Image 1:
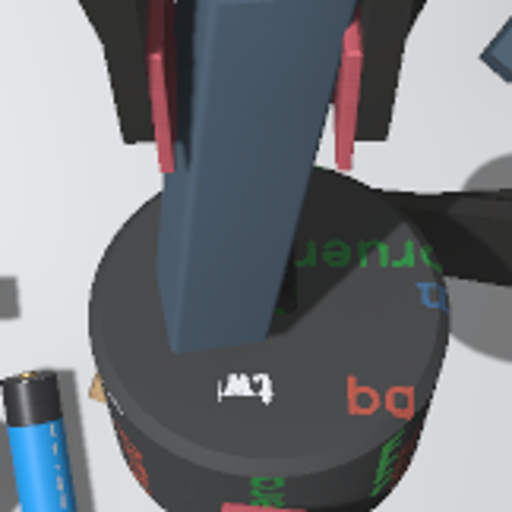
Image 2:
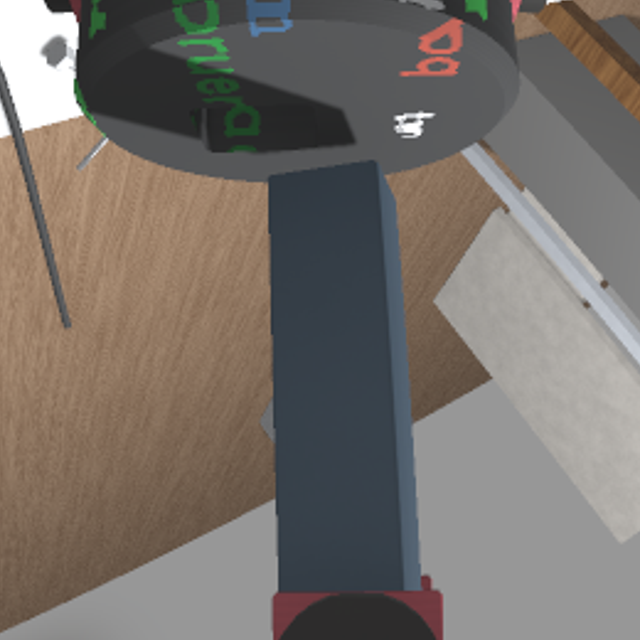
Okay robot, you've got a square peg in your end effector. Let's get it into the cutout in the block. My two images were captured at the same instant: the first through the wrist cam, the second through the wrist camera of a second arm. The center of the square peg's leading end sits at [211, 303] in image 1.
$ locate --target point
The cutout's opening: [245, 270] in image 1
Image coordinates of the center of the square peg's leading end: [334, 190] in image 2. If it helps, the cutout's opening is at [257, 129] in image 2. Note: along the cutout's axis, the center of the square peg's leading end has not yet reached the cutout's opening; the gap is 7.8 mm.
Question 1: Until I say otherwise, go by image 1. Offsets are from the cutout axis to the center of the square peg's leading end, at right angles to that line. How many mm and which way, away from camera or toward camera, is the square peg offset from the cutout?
10 mm toward the camera.
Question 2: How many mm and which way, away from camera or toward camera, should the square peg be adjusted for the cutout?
10 mm away from the camera.
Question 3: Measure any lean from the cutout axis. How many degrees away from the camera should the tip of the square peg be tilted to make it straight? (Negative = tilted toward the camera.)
-2.1°
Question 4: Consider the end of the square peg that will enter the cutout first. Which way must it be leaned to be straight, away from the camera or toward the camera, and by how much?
Toward the camera, 2.1°
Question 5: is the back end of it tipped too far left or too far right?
right
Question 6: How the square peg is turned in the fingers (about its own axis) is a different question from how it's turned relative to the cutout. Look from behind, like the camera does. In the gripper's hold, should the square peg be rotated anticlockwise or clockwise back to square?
It should be rotated clockwise by 11.0 degrees.
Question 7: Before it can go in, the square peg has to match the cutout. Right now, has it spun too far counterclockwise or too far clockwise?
counterclockwise
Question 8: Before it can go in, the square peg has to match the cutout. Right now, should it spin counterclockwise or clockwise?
clockwise
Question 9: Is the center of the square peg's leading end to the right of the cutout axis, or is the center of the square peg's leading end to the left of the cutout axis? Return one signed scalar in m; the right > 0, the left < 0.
-0.006
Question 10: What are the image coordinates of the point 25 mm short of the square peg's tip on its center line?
[224, 227]
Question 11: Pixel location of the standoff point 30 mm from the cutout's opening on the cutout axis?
[243, 172]
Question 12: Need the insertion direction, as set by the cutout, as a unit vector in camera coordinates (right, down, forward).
[0.02, 0.38, 0.92]
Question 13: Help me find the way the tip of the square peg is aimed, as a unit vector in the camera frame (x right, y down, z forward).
[-0.09, 0.35, 0.93]
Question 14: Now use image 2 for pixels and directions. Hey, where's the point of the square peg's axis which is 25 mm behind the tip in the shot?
[342, 355]
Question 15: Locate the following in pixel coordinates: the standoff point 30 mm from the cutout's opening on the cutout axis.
[256, 335]
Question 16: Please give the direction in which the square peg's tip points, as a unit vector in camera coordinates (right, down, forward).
[-0.03, -0.92, 0.39]
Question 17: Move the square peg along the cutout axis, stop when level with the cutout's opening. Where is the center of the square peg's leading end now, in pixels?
[332, 140]
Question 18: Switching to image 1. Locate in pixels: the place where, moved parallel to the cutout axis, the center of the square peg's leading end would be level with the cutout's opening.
[213, 325]
